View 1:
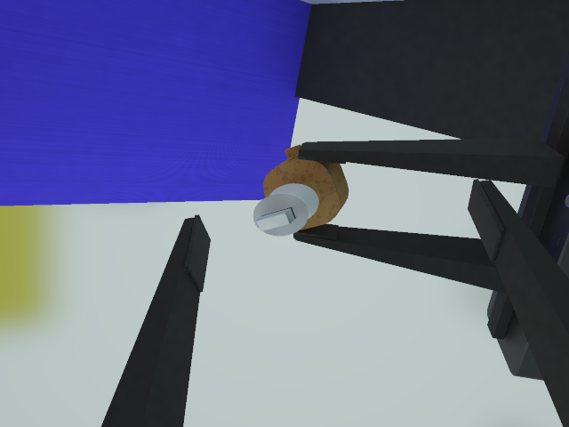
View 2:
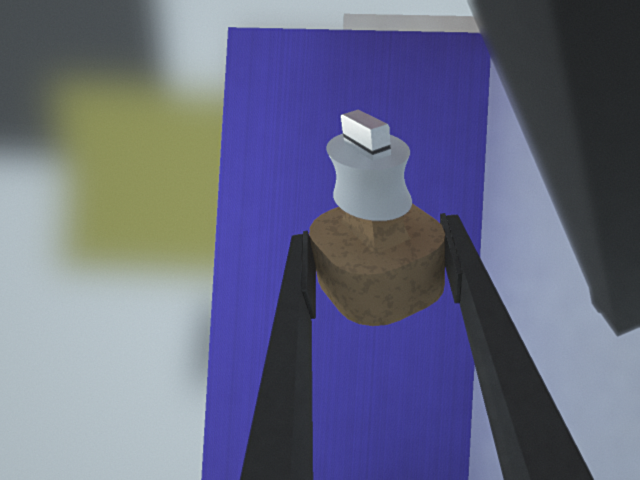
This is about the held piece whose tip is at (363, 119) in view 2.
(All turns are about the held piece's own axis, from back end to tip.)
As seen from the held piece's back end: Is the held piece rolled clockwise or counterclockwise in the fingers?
clockwise

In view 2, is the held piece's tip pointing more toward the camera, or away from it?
toward

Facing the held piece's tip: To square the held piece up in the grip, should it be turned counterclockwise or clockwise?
clockwise

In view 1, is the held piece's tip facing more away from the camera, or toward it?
toward

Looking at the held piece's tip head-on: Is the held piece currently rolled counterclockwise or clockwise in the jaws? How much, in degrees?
counterclockwise, 27°

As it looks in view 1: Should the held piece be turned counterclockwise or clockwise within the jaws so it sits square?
clockwise
